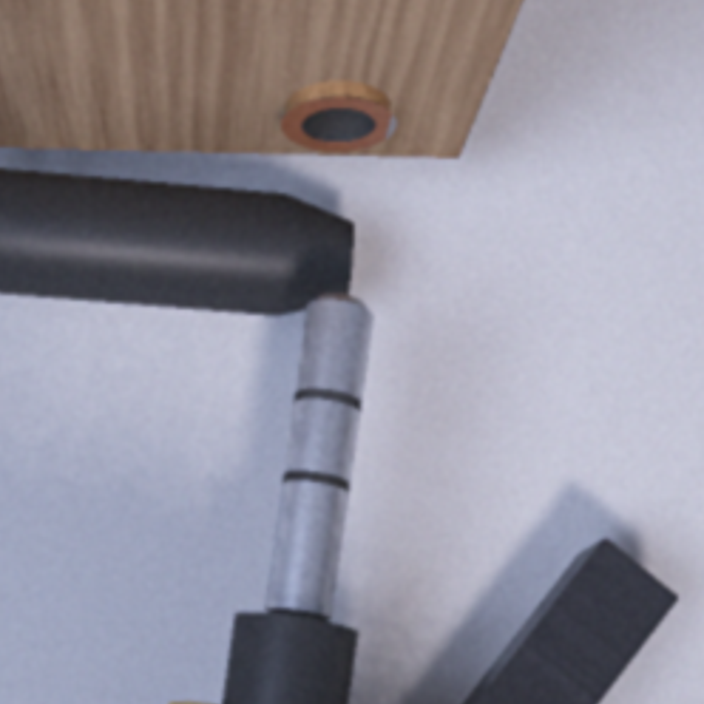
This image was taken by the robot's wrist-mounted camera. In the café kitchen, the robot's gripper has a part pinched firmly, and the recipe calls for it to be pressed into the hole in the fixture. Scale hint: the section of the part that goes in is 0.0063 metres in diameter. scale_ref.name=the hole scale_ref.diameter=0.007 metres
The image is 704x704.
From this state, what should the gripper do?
Swing the part's tail end 9° right, pivoting on its tip. Shift the part 1.0 mm to the far side. Then slide it straight in.
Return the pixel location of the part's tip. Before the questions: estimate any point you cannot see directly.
(342, 302)
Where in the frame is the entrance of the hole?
(338, 125)
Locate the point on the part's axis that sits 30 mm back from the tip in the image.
(296, 623)
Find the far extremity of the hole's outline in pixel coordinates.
(338, 142)
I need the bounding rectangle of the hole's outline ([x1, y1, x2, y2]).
[300, 107, 376, 142]
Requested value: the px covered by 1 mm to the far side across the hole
5.0
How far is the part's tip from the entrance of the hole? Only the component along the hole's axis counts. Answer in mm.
16.8 mm
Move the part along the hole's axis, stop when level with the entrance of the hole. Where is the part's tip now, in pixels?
(339, 120)
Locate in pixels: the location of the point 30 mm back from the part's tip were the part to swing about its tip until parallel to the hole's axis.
(347, 626)
